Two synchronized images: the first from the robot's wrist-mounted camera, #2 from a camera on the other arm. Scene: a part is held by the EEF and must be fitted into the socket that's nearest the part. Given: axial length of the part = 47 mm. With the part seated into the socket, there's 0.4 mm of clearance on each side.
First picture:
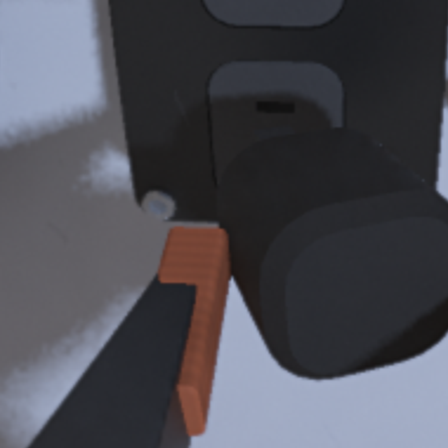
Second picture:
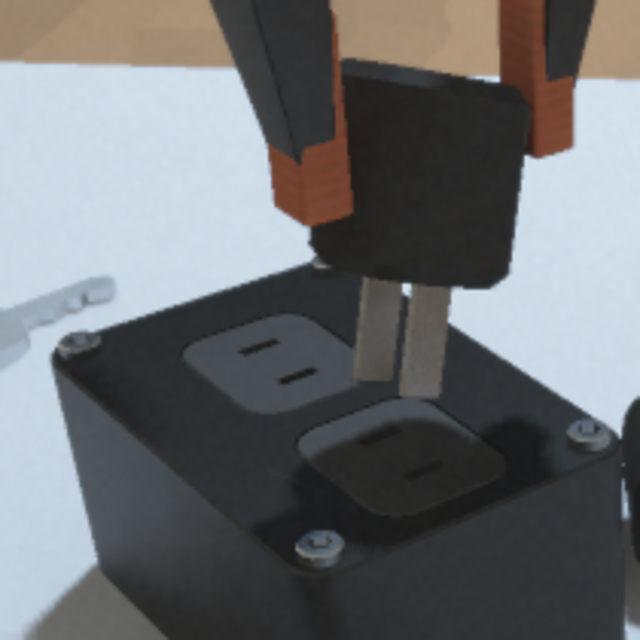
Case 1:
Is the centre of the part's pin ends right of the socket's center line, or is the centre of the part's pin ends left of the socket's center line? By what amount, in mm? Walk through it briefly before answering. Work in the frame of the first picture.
Tip at [273, 165], socket at [276, 137]
Gap along the axis ≈ 10.7 mm
Pushed straight in, it lands at [279, 133]
Its miss has a component of 1.9 px right
Scale that way ≈ 5.43 px/mm
Offset = 1.9 / 5.43 = 0.3 mm
Answer: Right, 0.3 mm
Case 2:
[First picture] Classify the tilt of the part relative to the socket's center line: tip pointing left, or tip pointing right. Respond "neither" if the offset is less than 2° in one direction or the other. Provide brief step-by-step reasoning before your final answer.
Tip at [273, 165]
30 mm back along its center line: [330, 239]
If it were straight, that would be at [253, 280]
The difference has a component of 67.9 px right
At about 7.1 px/mm, that's 67.9 / 7.1 = 9.6 mm
Its tail end leans asin(9.6 / 30) = 19° that way, so its tip points left
Answer: Left
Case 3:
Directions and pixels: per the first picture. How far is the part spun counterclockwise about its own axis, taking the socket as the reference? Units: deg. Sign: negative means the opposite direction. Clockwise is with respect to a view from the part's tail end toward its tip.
1
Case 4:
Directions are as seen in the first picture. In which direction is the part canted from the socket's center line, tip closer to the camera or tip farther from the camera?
Farther
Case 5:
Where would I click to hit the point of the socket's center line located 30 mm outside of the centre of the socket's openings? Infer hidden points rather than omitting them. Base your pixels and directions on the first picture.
[258, 238]
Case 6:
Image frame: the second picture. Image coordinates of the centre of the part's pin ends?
[394, 390]
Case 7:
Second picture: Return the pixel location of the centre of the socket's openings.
[401, 453]
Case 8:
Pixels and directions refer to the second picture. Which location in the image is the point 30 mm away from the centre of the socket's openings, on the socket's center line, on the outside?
[382, 278]
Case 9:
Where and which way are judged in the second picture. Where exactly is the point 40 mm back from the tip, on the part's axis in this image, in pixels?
[425, 123]
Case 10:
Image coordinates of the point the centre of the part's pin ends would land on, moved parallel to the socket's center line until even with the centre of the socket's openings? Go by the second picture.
[401, 450]
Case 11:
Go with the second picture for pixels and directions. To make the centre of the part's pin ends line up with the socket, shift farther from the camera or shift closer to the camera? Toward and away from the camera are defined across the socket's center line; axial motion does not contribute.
Closer
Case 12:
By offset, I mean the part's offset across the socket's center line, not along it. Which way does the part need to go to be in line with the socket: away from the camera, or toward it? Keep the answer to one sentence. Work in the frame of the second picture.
It needs to go toward the camera.
